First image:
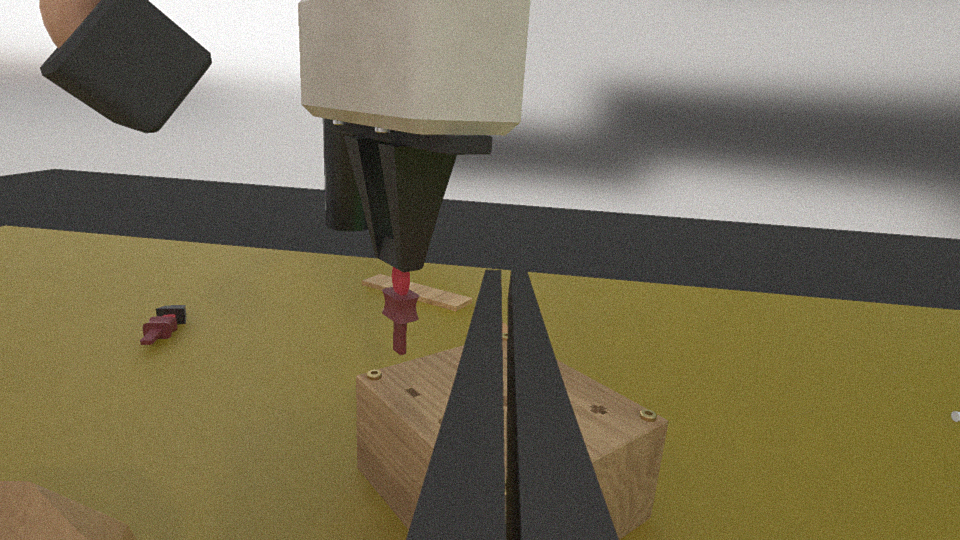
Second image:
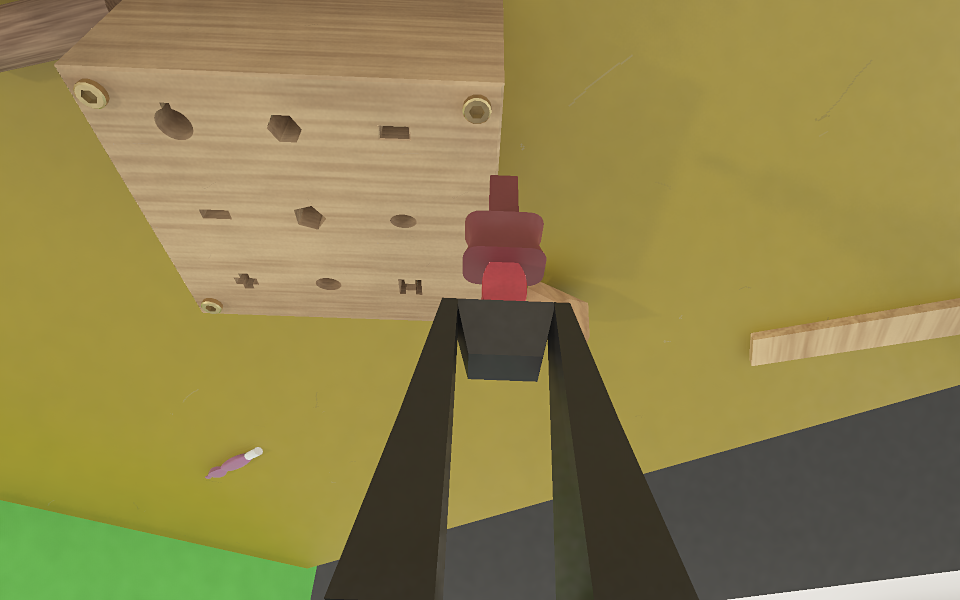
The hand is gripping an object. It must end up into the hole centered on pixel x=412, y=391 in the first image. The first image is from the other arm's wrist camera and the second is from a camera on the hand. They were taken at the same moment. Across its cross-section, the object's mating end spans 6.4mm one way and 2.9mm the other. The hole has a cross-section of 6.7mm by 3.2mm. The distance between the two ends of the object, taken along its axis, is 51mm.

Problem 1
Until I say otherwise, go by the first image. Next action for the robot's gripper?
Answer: Move the object 5.7 mm right and 25.9 mm to the near side. Then slide it straight in.
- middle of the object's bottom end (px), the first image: (399, 352)
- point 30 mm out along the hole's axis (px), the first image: (414, 321)
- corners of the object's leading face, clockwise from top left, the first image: (393, 350), (398, 348), (406, 354), (400, 355)
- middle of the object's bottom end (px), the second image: (503, 180)
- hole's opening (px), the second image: (394, 133)
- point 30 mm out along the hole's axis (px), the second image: (374, 224)
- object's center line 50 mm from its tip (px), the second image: (504, 362)
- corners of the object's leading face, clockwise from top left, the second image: (490, 174), (517, 175), (516, 185), (489, 184)
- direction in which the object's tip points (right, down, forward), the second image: [0.03, -0.77, 0.63]
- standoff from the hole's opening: 4.4 mm
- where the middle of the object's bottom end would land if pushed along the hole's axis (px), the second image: (503, 168)
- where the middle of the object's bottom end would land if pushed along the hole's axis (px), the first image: (399, 361)
